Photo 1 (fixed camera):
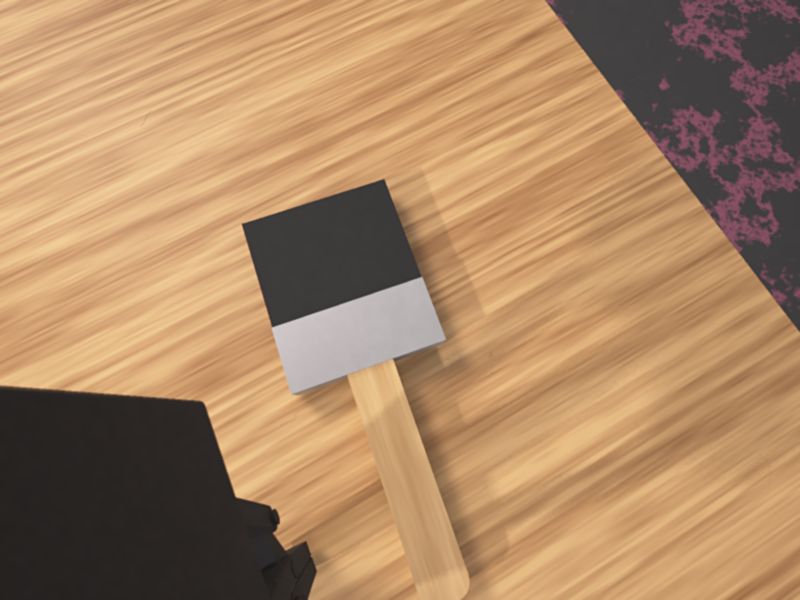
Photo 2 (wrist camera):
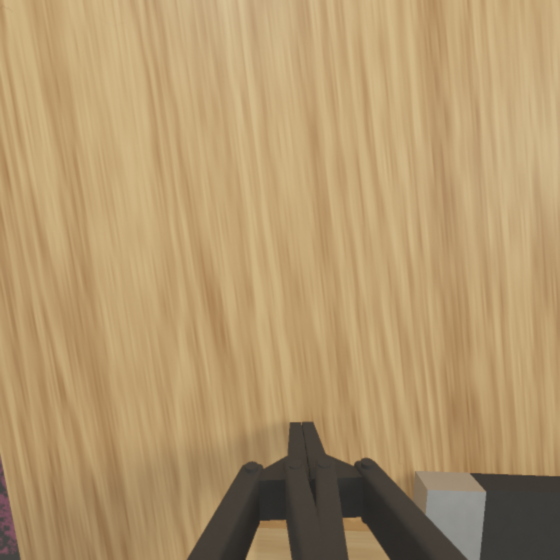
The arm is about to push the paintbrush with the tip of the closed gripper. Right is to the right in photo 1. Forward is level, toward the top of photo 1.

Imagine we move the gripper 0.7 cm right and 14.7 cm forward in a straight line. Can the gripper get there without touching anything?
No
